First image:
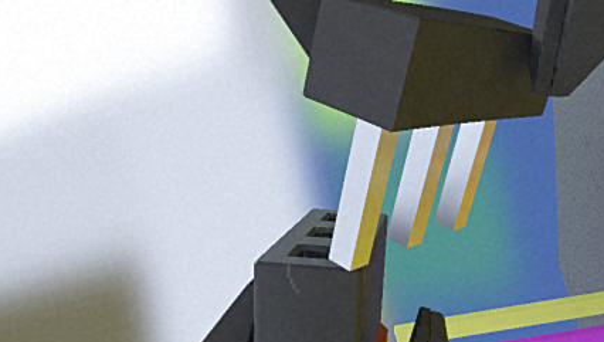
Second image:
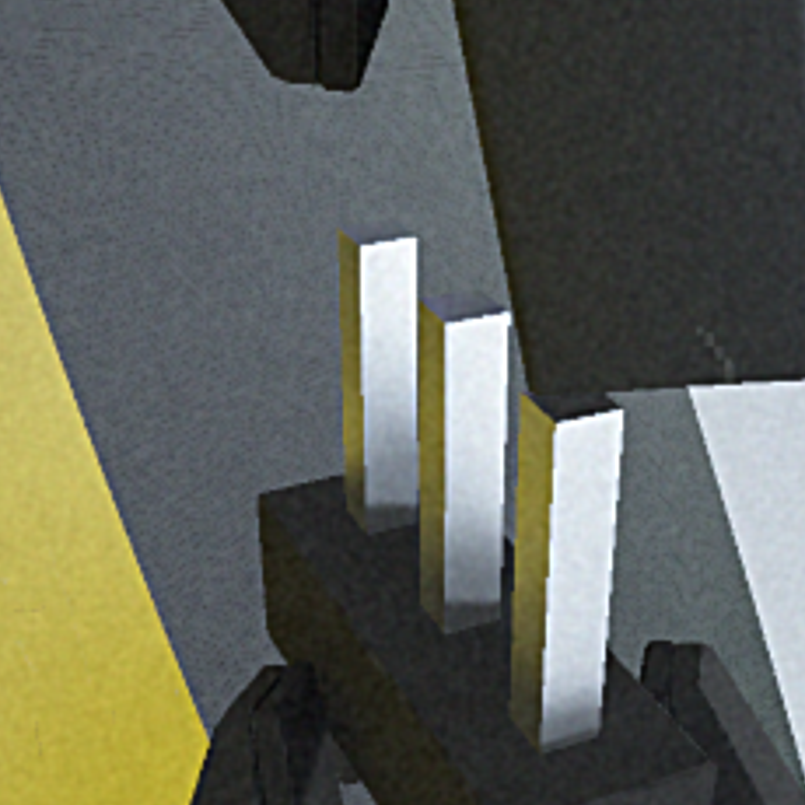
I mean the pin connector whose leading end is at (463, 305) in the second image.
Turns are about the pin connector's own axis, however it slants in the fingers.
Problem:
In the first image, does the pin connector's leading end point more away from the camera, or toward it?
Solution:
away
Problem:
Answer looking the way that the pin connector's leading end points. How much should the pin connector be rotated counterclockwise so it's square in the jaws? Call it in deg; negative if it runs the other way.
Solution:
33
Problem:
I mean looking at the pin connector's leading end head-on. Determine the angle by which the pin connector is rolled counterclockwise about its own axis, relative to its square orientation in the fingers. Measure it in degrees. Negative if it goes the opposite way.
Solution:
33
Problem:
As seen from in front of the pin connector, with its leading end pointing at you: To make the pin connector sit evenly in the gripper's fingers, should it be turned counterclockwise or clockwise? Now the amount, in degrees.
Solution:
clockwise, 33°
